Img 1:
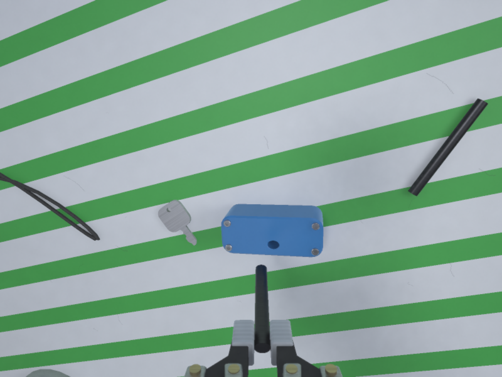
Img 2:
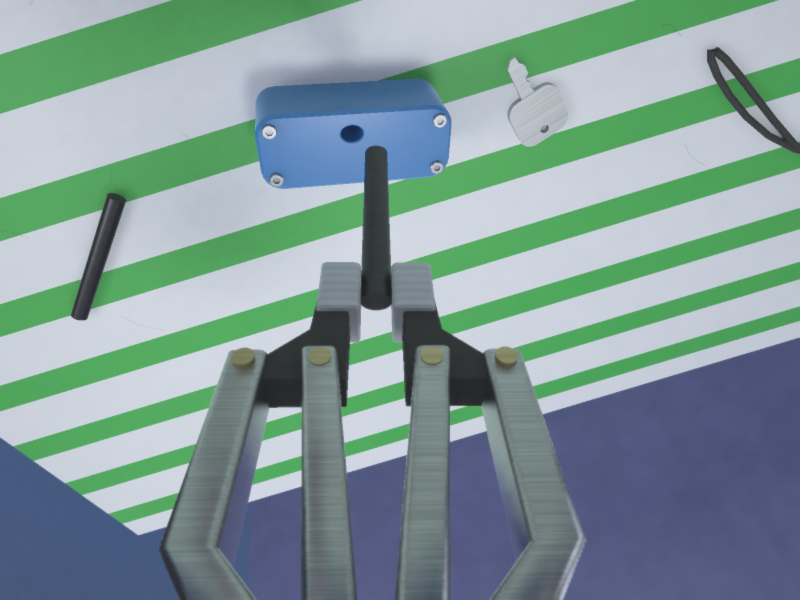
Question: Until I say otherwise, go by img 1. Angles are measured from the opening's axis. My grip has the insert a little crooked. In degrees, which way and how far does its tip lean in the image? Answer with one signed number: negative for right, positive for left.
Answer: 8°

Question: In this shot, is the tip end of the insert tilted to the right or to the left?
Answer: It's tilted to the left.

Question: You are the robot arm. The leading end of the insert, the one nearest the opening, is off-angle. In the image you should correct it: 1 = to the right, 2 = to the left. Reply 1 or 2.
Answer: 1

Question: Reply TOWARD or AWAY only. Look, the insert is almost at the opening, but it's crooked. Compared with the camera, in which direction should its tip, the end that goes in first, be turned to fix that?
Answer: TOWARD

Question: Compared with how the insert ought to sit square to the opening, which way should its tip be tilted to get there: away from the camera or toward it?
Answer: Toward it

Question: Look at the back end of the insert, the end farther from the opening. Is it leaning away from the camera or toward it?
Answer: Toward it

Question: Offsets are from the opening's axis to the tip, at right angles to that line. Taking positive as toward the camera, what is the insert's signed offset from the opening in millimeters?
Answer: -6 mm

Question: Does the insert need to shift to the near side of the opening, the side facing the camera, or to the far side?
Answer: near

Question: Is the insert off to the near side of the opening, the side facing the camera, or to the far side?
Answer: far

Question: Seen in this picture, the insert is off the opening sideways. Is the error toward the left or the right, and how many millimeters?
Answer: Toward the left, 4 mm

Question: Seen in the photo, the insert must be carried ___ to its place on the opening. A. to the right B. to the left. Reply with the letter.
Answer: A
